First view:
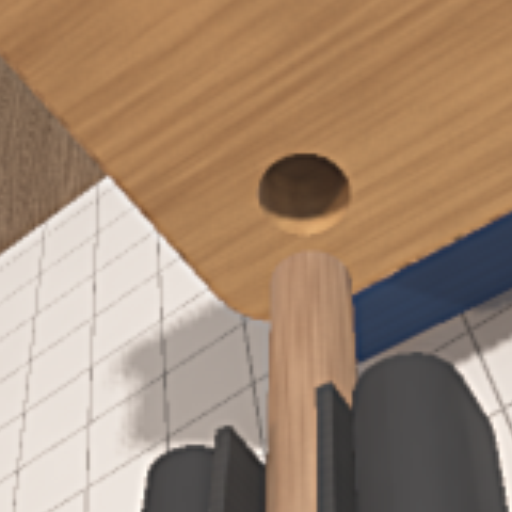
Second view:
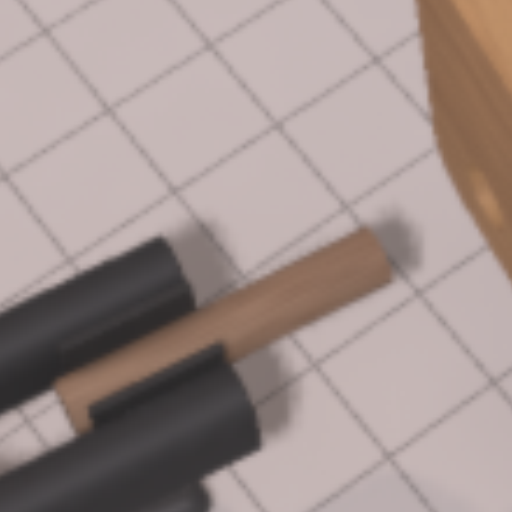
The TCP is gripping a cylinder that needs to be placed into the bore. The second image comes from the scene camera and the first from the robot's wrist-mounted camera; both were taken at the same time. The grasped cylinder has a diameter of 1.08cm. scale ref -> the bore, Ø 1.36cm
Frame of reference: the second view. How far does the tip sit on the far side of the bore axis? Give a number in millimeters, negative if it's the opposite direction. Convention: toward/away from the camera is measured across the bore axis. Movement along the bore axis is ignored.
+0.7
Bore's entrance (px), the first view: [304, 195]
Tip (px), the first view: [311, 284]
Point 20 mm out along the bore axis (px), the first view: [304, 277]
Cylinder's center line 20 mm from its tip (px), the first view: [312, 386]
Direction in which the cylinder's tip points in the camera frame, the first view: [-0.01, -0.74, 0.68]
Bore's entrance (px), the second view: [485, 195]
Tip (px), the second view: [379, 253]
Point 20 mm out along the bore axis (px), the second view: [381, 247]
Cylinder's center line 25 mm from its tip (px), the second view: [247, 320]
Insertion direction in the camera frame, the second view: [0.87, -0.38, 0.31]
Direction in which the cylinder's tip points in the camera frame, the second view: [0.87, -0.39, 0.30]
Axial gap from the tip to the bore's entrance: 20.7 mm
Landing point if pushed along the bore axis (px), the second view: [486, 200]
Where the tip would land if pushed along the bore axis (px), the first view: [310, 199]
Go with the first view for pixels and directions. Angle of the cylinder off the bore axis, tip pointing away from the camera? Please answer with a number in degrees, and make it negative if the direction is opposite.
0
